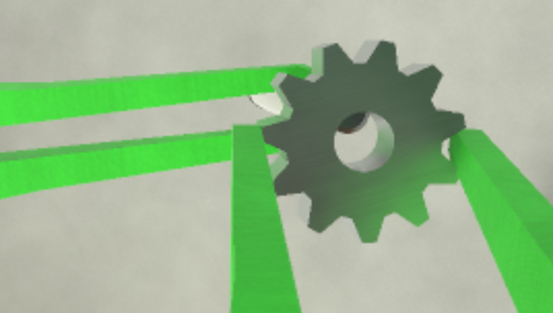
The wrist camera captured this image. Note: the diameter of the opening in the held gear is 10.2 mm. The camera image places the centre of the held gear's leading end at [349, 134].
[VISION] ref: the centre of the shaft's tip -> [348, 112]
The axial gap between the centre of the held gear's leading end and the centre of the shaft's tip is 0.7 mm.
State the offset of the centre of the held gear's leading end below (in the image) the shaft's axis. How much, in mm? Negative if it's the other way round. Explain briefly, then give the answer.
Leading end at [349, 134], shaft at [348, 112]
Gap along the axis ≈ 0.7 mm
Pushed straight on, it lands at [348, 134]
Its miss has a component of 22.3 px down in the image
Scale that way ≈ 5.47 px/mm
Offset = 22.3 / 5.47 = 4.1 mm
So: 4.1
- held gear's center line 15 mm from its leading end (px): [364, 141]
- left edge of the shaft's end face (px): [332, 112]
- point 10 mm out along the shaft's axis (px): [360, 115]
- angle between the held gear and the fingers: 19 deg
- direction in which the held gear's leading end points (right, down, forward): [-0.01, -0.08, 1.00]
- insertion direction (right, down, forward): [-0.04, -0.08, 1.00]
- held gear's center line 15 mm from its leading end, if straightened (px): [366, 141]
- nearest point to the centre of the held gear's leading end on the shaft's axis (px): [349, 112]
